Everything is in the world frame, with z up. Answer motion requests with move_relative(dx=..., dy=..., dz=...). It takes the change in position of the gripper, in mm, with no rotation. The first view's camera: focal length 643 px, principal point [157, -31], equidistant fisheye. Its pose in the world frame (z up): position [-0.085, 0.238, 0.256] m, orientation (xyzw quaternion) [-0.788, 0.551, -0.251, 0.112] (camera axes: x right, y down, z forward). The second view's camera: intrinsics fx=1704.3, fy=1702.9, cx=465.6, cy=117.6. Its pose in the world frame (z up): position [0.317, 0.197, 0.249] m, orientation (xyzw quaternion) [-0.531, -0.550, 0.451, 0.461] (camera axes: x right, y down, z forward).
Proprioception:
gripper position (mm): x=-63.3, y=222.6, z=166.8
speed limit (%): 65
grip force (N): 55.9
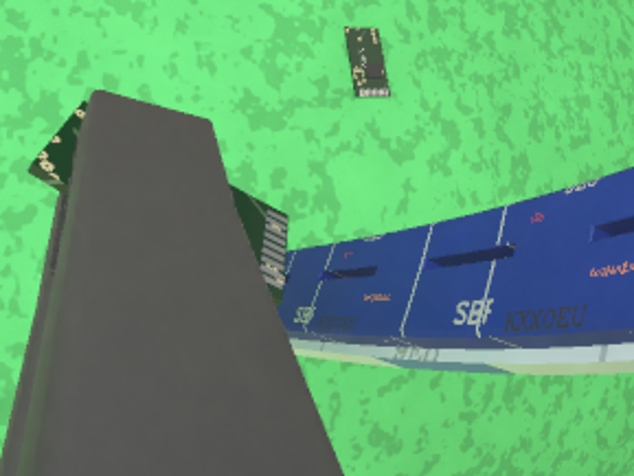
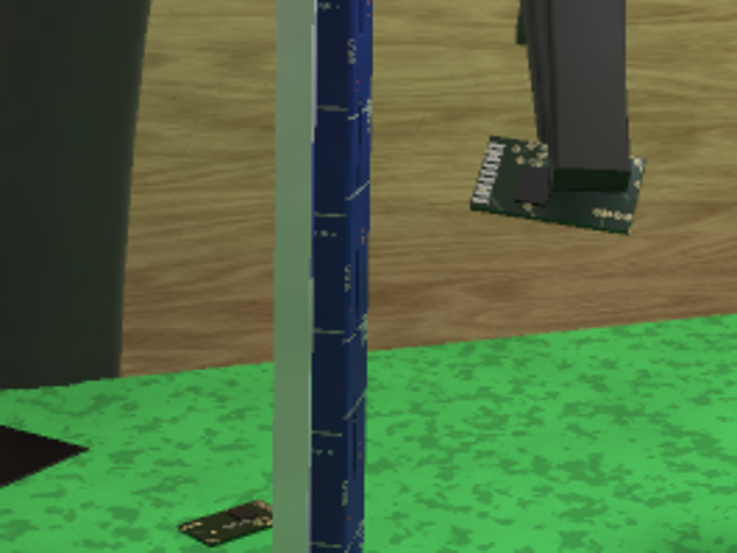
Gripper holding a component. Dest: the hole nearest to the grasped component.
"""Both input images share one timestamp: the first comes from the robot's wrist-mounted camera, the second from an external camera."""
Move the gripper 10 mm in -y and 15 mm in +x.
move_relative(dx=15.0, dy=-10.0, dz=0.0)
